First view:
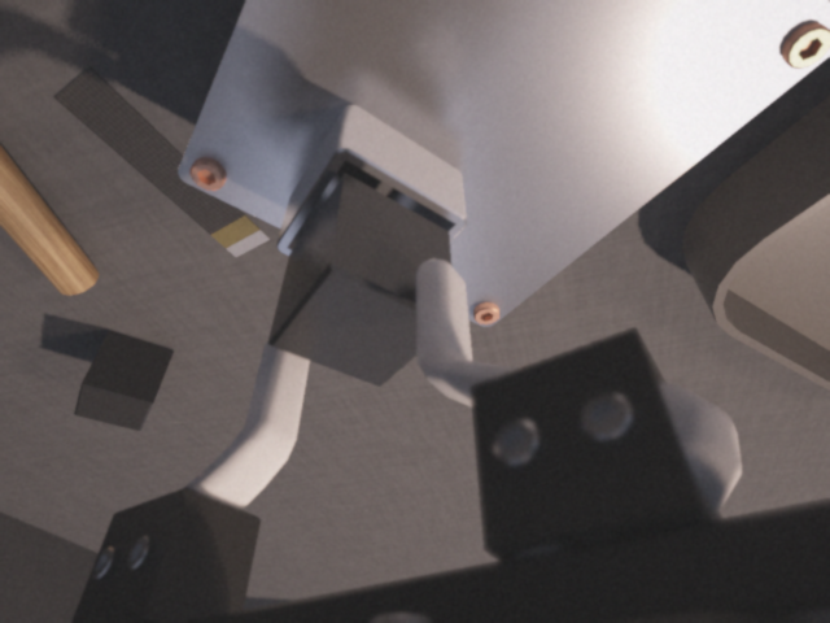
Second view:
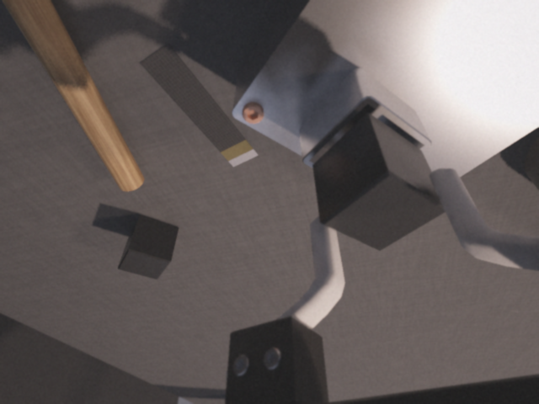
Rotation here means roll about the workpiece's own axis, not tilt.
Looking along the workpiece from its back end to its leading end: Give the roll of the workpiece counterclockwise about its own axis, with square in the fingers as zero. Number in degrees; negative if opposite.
+21
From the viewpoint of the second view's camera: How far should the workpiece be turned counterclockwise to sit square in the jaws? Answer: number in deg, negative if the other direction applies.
-21
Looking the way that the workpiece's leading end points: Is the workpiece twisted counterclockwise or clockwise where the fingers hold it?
counterclockwise
